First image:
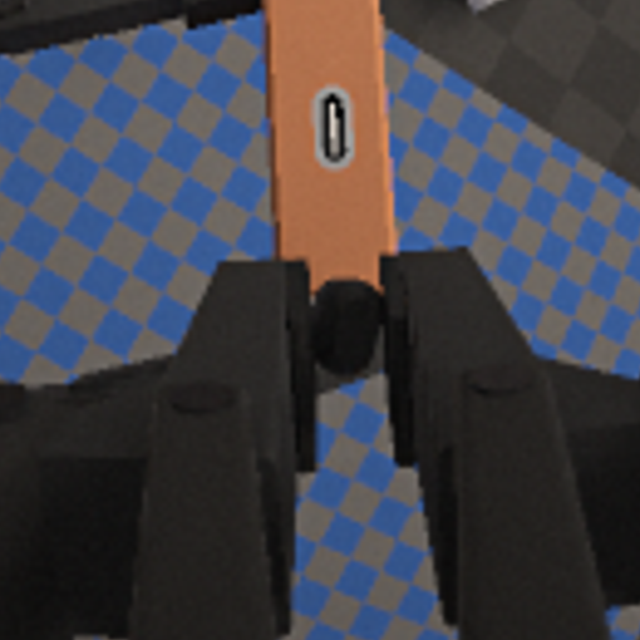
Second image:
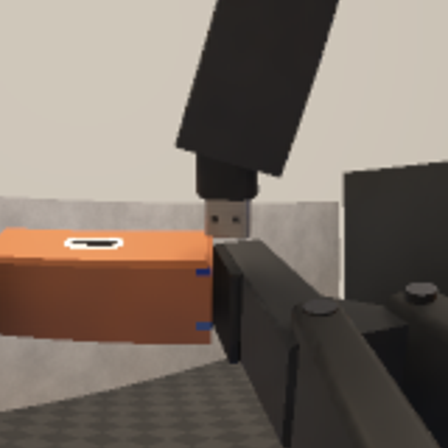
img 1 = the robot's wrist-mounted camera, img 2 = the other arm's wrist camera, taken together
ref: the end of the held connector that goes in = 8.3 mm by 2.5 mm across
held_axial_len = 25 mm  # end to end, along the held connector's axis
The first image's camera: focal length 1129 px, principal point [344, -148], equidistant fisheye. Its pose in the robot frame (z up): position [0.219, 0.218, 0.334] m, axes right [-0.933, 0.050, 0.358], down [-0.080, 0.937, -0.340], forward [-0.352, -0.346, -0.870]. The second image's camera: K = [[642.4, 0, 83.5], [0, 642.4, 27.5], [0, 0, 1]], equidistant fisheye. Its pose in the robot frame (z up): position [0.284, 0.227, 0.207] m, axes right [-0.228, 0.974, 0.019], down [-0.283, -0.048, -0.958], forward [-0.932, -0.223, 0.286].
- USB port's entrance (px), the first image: [333, 127]
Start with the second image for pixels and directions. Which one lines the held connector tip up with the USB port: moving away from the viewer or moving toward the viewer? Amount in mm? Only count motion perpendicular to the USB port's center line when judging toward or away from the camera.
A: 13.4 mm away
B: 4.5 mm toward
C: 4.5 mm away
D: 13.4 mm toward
C
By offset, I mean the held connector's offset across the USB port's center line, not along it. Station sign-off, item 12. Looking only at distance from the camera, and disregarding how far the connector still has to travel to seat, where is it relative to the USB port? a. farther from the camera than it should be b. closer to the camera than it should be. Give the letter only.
b
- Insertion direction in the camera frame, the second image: [0.06, 1.00, 0.07]
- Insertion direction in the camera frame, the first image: [0.00, 0.35, 0.94]
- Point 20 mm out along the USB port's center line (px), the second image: [86, 135]
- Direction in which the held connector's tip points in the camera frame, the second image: [0.04, 1.00, -0.06]
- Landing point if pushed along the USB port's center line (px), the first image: [329, 317]
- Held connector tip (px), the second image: [227, 236]
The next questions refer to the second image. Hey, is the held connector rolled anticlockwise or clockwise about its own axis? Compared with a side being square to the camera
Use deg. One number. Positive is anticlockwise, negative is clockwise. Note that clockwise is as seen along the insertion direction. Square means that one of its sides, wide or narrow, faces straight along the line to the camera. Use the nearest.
-17
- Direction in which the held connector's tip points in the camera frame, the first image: [-0.12, 0.35, 0.93]
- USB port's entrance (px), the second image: [93, 243]
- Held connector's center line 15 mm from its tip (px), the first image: [344, 325]
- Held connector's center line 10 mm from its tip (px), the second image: [227, 179]
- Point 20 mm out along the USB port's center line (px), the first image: [331, 107]
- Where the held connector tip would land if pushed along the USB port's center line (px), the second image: [227, 247]
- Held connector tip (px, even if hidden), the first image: [329, 318]
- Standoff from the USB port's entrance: 2.0 mm
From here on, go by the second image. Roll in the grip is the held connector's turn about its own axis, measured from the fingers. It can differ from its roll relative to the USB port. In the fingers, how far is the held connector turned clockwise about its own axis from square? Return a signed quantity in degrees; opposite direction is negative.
17
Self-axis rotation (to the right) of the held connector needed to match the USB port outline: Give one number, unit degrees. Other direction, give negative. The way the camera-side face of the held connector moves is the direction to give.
17
